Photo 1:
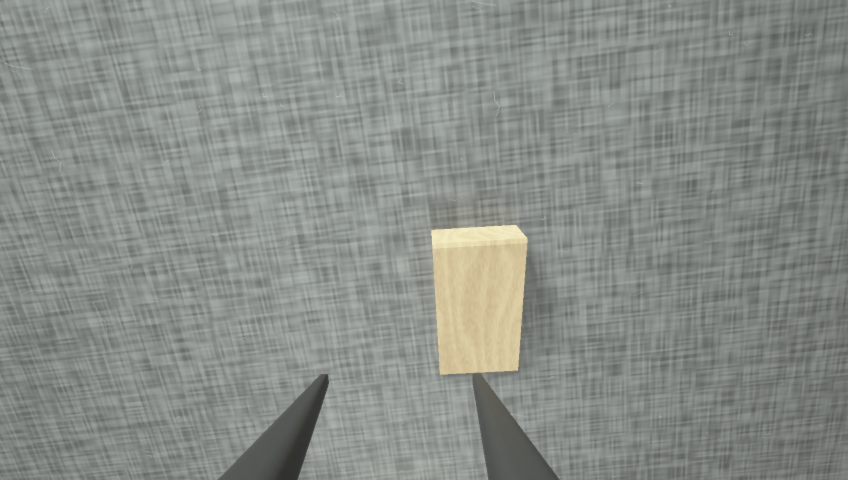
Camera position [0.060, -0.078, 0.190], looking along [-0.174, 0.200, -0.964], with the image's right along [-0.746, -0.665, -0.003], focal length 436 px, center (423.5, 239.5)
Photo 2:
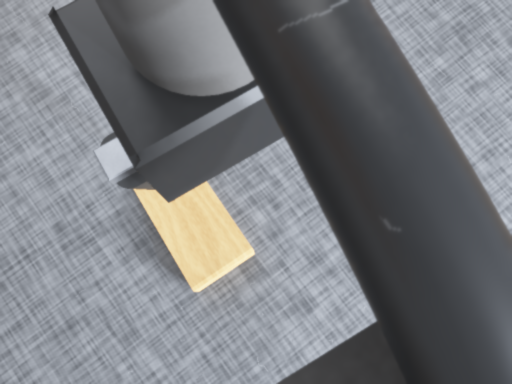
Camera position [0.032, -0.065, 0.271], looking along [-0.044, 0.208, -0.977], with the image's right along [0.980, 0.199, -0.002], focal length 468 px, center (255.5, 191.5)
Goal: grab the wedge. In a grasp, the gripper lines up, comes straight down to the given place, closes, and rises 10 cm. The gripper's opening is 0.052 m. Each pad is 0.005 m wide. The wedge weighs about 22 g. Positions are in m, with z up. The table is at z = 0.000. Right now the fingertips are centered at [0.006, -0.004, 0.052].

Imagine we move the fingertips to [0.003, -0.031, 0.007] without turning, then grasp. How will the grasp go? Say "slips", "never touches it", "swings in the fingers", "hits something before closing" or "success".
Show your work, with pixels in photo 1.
Open fingertips: [392, 288] and [508, 287]
Their height above the table: 0.007 m
Way in: a finger hits the wedge at [513, 290].
Answer: hits something before closing

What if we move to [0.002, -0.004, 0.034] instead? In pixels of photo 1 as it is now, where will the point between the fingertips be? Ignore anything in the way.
[410, 360]
